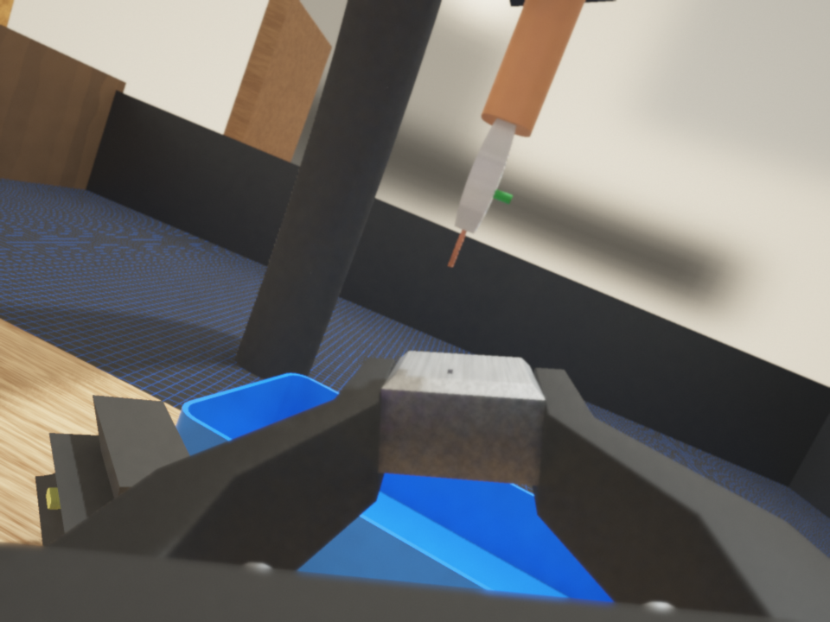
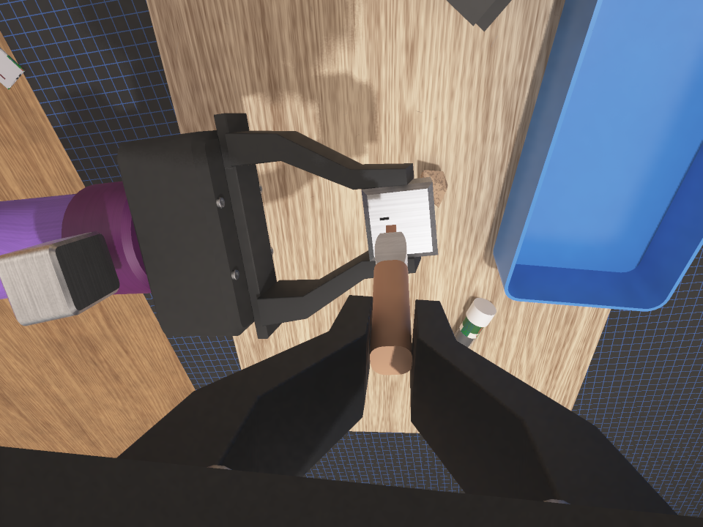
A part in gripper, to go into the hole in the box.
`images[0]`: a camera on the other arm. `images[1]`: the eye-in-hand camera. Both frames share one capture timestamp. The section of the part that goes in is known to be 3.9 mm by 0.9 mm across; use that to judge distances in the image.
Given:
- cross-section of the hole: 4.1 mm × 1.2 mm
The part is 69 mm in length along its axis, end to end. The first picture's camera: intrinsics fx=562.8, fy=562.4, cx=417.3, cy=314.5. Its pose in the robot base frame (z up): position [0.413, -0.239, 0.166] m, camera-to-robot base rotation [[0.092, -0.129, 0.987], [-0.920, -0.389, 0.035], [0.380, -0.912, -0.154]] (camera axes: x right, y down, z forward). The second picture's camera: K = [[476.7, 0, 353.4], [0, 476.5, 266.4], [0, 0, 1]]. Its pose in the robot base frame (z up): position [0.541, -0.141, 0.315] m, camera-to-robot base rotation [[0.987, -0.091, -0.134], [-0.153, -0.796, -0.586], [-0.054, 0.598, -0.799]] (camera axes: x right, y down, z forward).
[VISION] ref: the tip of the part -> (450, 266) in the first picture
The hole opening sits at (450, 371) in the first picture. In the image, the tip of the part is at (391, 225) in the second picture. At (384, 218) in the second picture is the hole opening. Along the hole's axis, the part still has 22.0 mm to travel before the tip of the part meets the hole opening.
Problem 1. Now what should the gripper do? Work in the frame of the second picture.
Swing the part's back end 19° up in the image, pivoting on its tip. Shift the part 3.4 mm left and 1.7 mm down in the image. Then slide it straight in.
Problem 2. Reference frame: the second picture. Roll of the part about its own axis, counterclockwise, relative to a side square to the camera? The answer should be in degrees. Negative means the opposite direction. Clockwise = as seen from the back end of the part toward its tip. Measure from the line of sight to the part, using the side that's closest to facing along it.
4
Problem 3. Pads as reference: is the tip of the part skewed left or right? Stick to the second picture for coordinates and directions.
left
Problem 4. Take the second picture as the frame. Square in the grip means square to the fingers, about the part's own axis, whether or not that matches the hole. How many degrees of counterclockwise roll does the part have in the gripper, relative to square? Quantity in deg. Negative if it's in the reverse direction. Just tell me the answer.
7
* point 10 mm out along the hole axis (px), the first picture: (452, 324)
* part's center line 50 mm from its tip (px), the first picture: (543, 30)
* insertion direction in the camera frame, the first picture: [-0.04, 0.99, 0.13]
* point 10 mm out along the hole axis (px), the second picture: (383, 223)
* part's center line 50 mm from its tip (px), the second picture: (391, 312)
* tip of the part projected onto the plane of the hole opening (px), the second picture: (392, 215)
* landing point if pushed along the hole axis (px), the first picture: (445, 367)
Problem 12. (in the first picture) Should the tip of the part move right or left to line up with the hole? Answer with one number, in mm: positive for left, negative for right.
-1.1
